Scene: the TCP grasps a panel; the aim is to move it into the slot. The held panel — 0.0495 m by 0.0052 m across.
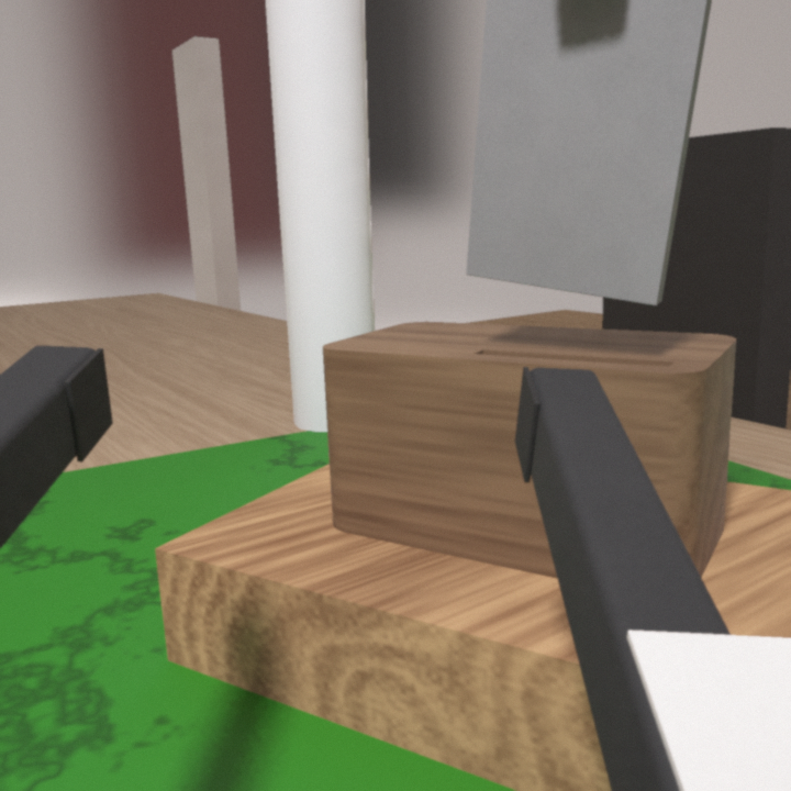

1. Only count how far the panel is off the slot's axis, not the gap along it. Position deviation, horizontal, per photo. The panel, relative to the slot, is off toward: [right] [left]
Left

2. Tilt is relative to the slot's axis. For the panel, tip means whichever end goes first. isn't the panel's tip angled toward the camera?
no

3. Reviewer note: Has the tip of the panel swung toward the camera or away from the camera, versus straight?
The tip has swung 7° away from the camera.

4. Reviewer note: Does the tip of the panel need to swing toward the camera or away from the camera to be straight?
The tip needs to swing 7° toward the camera.

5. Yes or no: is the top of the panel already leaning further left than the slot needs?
no

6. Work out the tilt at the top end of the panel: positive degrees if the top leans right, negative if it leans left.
+6°
